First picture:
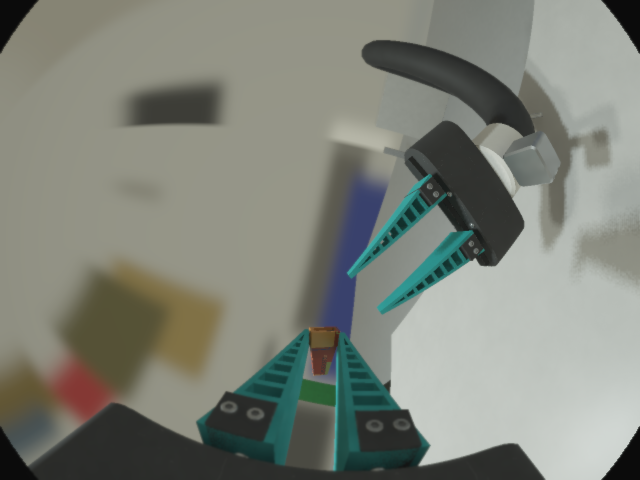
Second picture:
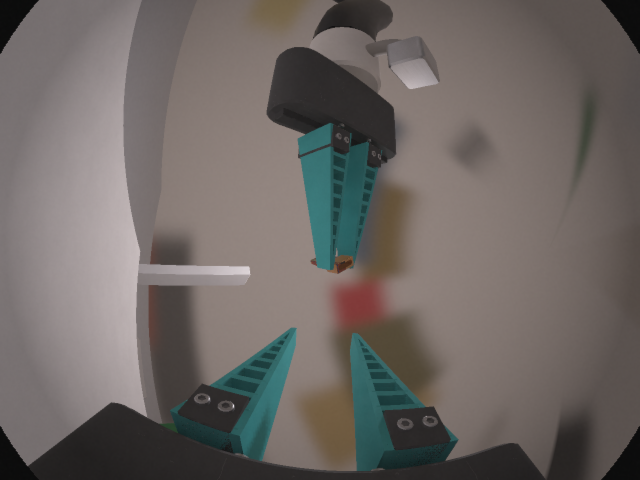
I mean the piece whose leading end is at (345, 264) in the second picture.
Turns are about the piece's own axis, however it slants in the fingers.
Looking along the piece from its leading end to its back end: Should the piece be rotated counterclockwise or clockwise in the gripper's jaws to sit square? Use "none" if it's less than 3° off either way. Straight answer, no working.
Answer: clockwise
